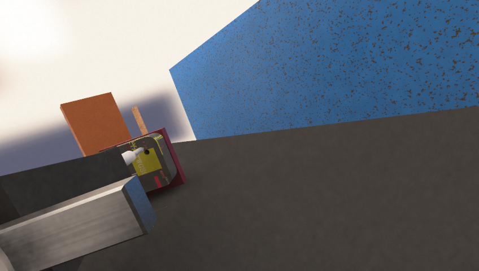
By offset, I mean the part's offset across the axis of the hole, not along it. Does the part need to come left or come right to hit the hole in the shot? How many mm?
Right, 1.5 mm

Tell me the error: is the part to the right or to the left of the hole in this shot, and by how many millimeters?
To the left, 1.5 millimeters

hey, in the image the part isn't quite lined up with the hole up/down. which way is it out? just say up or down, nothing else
up

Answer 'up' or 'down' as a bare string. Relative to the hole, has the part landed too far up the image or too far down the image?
up
